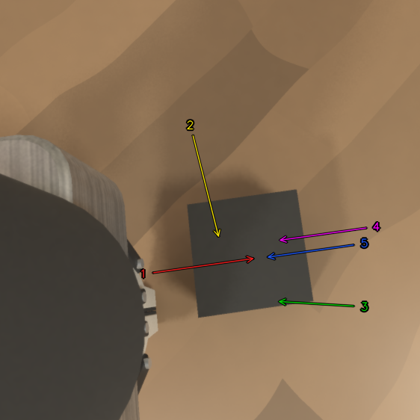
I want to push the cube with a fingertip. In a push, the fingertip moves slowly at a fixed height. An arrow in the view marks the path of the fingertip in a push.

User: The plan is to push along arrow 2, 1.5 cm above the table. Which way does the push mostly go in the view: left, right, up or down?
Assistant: down

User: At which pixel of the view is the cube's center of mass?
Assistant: (253, 255)

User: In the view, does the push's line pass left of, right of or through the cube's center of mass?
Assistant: Left of it

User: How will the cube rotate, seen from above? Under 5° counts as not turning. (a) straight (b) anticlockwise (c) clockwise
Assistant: b
